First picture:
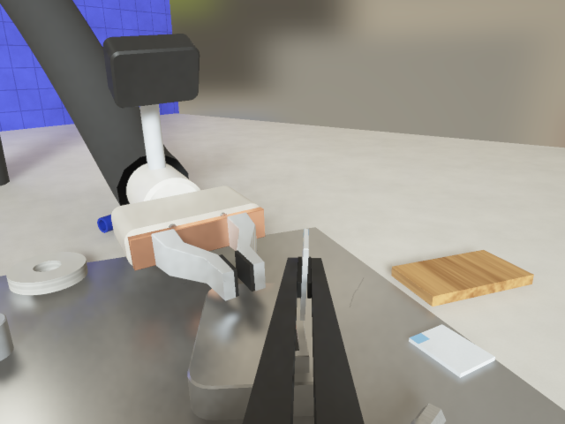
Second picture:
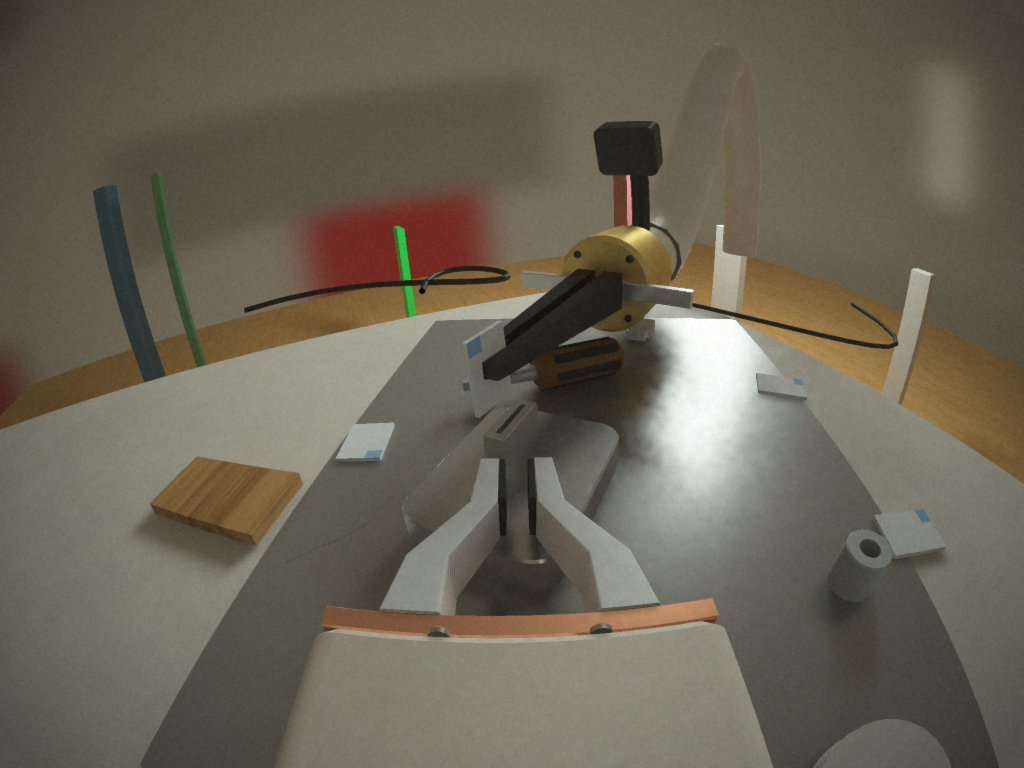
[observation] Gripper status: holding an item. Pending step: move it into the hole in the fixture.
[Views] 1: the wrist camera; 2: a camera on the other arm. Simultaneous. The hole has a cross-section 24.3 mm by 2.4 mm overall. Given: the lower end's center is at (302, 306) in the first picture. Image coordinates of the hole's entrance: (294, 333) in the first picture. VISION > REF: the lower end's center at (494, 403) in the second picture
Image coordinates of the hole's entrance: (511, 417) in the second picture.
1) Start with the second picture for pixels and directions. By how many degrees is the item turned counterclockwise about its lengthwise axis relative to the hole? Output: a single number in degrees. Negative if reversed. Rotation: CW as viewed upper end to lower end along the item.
-6
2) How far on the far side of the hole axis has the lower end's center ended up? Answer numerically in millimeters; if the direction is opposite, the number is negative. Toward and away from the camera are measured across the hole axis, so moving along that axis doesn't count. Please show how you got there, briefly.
The second picture: lower end at (494, 403), hole at (511, 417)
The first picture: lower end at (302, 306), hole at (294, 333)
Let g be the gap along the axis, d the offset away from the second picture's camera, and s the offset to the right in the second picture
s ≈ -6.5 mm
In the second picture it looks 6.5 mm out along the axis: 0.85 g + 0.53 d + 0.01 s = 6.5
In the first picture it looks 11.4 mm out along the axis: 0.83 g - 0.46 d - 0.31 s = 11.4
Solving: g = 9.6 mm, d = -3.0 mm
Answer: -3.0
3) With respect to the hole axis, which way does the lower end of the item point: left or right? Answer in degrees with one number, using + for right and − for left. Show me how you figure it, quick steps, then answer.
Lower end at (494, 403)
30 mm back along its center line: (483, 336)
If it were straight, that would be at (487, 335)
The difference has a component of 4.0 px left
At about 2.61 px/mm, that's 4.0 / 2.61 = 1.5 mm
Its upper end leans asin(1.5 / 30) = 3° that way, so its lower end points right
Answer: 3
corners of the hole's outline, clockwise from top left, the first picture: (289, 317), (294, 317), (299, 350), (293, 350)
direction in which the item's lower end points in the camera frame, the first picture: [-0.03, 0.96, 0.29]
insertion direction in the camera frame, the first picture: [0.01, 0.95, 0.32]
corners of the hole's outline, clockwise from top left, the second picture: (520, 403), (525, 404), (500, 433), (495, 432)
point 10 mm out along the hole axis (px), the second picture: (509, 397)
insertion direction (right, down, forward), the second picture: [0.07, 0.88, 0.47]
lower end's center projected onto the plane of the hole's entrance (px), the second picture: (496, 422)
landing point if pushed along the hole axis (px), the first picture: (302, 325)
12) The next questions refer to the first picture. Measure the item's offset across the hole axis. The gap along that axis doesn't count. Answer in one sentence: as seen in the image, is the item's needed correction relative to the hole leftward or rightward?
Its needed correction is leftward.
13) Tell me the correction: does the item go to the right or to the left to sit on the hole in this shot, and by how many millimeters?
To the left, 3.7 millimeters
